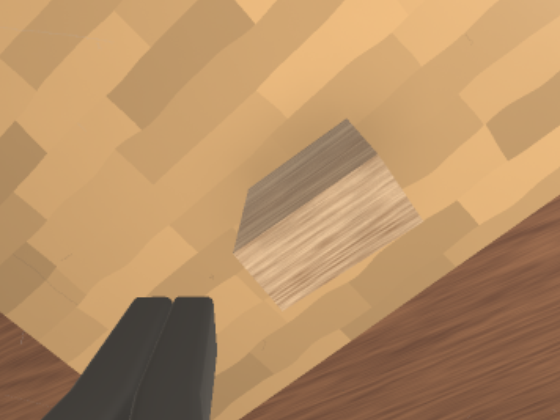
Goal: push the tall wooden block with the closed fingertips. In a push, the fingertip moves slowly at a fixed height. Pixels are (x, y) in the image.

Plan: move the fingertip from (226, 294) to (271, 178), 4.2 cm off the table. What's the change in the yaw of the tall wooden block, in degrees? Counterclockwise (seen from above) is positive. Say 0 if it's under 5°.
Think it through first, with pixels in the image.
In the image, it goes mostly up.
The center of mass is at (318, 201).
The push's line passes left of the center of mass.
Pushing up, left of the center of mass, turns it clockwise.
Answer: -37
